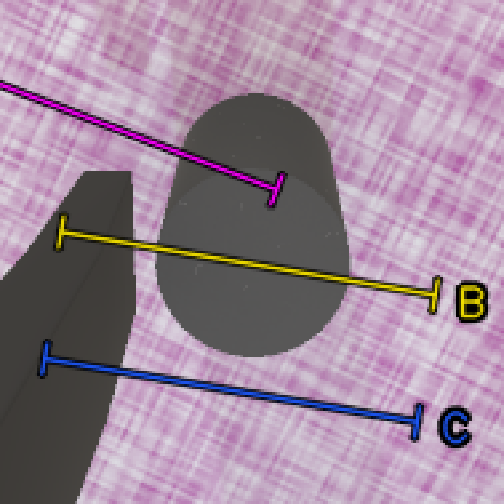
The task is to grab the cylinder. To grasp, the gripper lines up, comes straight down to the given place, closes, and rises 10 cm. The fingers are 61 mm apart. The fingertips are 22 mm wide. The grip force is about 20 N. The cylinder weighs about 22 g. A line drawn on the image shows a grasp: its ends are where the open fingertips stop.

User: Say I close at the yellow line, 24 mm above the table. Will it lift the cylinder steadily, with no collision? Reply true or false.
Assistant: true
